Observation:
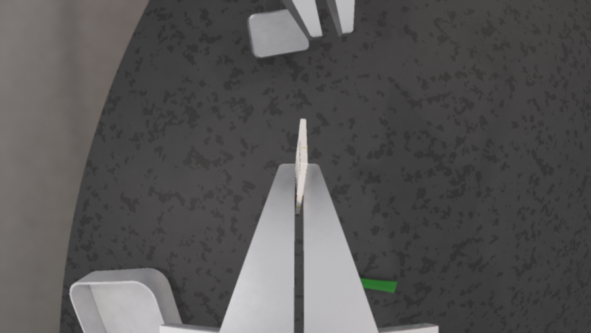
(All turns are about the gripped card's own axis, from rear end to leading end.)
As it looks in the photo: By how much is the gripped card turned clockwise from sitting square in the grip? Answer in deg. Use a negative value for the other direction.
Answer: 6
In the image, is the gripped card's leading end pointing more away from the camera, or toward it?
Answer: away
